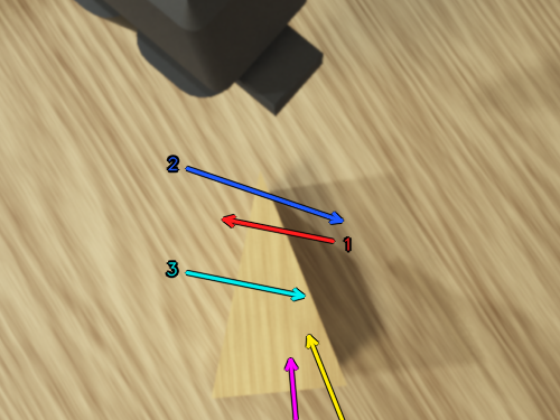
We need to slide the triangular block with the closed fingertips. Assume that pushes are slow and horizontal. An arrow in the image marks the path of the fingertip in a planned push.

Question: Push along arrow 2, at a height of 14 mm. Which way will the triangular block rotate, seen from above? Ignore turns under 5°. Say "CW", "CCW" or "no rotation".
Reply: CW

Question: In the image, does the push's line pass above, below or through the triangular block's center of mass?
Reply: Above it

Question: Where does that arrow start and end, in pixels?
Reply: From [187, 168] to [340, 220]
